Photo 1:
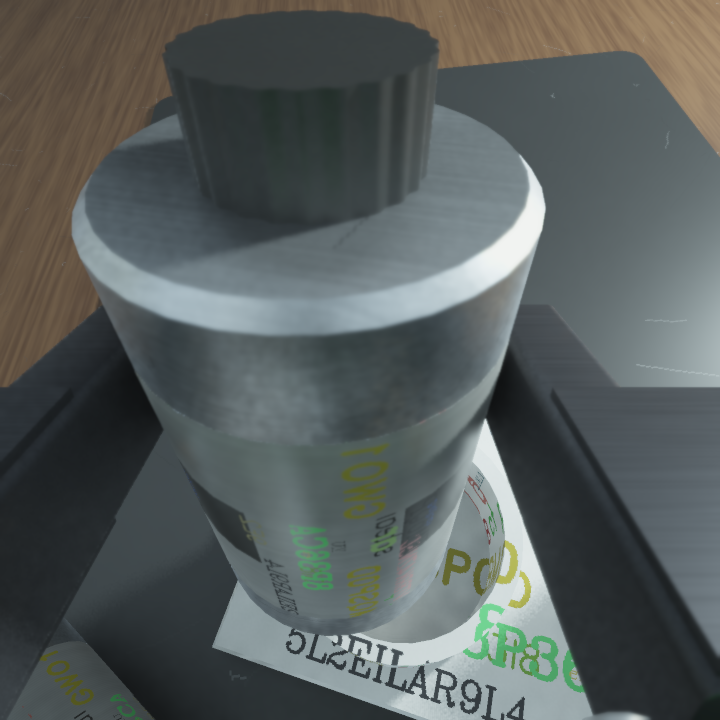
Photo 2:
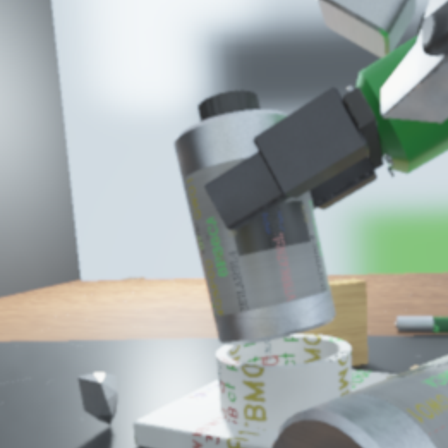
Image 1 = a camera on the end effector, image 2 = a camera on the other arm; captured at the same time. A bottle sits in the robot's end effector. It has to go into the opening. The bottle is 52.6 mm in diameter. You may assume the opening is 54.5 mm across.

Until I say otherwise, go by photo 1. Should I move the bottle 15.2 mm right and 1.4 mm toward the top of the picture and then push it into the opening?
No. Tilt the bottle's top 3 deg left and 11 deg toward the bottom of the picture, pivoting on its leading end. Then make that move, and guide it straight in.
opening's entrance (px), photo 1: [399, 525]
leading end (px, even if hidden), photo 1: [338, 518]
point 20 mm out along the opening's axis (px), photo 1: [400, 502]
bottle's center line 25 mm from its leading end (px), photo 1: [334, 463]
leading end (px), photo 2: [278, 331]
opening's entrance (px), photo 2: [283, 349]
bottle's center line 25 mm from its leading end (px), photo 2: [266, 276]
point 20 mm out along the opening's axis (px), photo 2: [282, 307]
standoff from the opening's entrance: 12.1 mm
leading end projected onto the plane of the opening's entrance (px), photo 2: [279, 357]
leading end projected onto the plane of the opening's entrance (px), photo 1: [342, 531]
